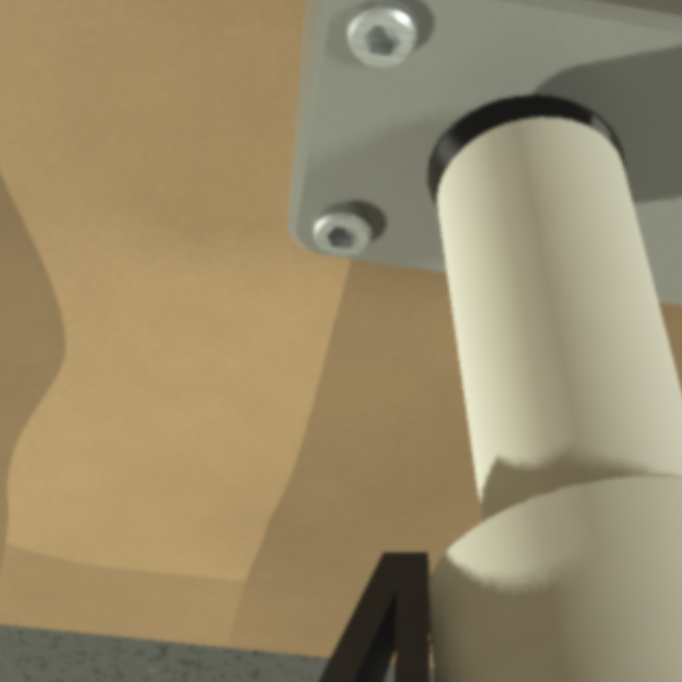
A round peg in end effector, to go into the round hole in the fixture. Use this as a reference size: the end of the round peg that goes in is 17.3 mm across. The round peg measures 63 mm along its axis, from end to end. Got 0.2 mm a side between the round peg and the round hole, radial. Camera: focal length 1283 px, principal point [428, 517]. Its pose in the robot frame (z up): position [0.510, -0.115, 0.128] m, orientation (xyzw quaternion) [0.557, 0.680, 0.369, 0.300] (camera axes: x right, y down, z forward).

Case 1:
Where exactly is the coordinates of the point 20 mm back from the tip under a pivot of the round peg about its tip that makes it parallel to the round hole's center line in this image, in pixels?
[538, 341]

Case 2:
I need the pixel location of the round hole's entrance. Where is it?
[525, 175]

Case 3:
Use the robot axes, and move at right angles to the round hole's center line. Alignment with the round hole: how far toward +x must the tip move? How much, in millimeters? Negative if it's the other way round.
+2.8

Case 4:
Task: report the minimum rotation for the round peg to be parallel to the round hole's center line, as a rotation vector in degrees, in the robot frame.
[5, 1, 0]

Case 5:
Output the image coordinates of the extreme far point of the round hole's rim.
[530, 241]

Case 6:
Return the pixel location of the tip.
[528, 178]

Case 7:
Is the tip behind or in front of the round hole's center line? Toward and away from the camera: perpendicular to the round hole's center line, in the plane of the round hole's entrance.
in front

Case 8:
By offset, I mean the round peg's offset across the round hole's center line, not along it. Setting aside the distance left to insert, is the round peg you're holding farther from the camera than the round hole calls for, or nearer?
Nearer

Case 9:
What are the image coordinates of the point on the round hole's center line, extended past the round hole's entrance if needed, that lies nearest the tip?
[527, 201]

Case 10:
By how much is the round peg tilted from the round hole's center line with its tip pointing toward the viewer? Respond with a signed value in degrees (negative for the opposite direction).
+1

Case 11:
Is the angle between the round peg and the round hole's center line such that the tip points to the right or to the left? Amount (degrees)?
5° left

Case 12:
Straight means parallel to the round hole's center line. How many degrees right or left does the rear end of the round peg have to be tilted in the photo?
5° left.

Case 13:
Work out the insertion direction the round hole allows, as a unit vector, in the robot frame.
[0.00, 0.00, -1.00]

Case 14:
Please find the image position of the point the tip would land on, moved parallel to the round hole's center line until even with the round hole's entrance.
[526, 151]

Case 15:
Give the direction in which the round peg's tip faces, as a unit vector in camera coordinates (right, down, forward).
[-0.09, -0.83, 0.54]

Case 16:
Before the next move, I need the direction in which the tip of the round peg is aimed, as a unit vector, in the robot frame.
[0.02, -0.09, -1.00]
